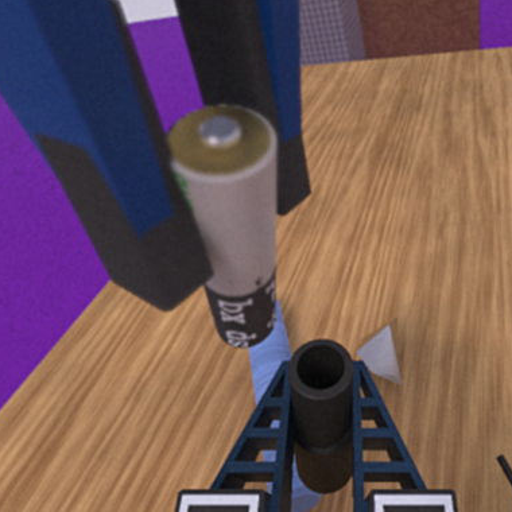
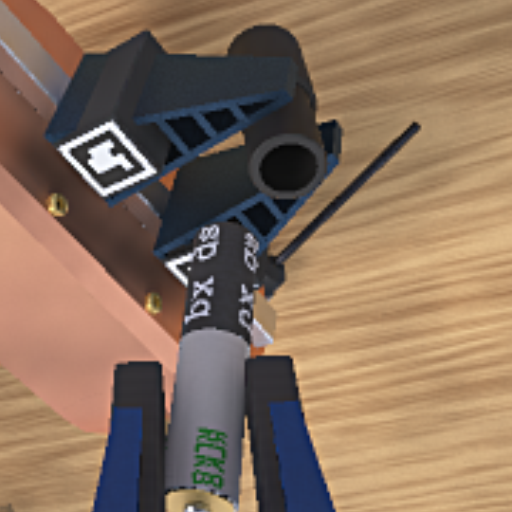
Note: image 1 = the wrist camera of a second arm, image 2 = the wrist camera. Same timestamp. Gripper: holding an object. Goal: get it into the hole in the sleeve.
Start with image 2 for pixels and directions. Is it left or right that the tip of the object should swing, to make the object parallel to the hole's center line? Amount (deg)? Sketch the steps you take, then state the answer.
Tip at [226, 240]
30 mm back along its center line: [208, 407]
If it were straight, that would be at [239, 376]
The difference has a component of 38.6 px left
At about 7.26 px/mm, that's 38.6 / 7.26 = 5.3 mm
Its back end leans asin(5.3 / 30) = 10° that way, so its tip points right
So: 10° left
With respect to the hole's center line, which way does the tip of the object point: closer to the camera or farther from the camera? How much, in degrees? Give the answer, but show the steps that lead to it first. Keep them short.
Tip at [226, 240]
30 mm back along its center line: [208, 407]
If it were straight, that would be at [239, 376]
The difference has a component of 33.6 px farther from the camera
At about 5.13 px/mm, that's 33.6 / 5.13 = 6.5 mm
Its back end leans asin(6.5 / 30) = 13° that way, so its tip points closer to the camera
So: 13° closer
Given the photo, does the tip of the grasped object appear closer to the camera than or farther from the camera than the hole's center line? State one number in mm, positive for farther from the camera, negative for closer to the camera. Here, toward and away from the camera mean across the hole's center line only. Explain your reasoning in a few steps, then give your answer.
Image 2: tip at [226, 240], hole at [288, 168]
Image 1: tip at [246, 318], hole at [320, 366]
Let g be the gap along the axis, d the offset away from image 2's camera, and s the offset to the right in image 2
s ≈ -13.0 mm
In image 2 it looks 9.4 mm out along the axis: 0.55 g + 0.83 d + 0.06 s = 9.4
In image 1 it looks 8.7 mm out along the axis: 0.52 g - 0.43 d + 0.74 s = 8.7
Solving: g = 29.3 mm, d = -7.2 mm
So: -7.2
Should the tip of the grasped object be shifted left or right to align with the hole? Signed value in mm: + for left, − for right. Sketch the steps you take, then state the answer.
Tip at [226, 240], hole at [288, 168]
Gap along the axis ≈ 29.1 mm
Pushed straight in, it lands at [217, 148]
Its miss has a component of 67.3 px left
Scale that way ≈ 5.2 px/mm
Offset = 67.3 / 5.2 = 12.9 mm
So: -12.9
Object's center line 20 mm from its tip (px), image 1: [238, 262]
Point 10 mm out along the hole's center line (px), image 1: [319, 340]
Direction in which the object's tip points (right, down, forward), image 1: [-0.12, 0.64, 0.76]
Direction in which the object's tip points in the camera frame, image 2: [0.15, -0.73, 0.67]
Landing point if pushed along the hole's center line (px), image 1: [264, 403]
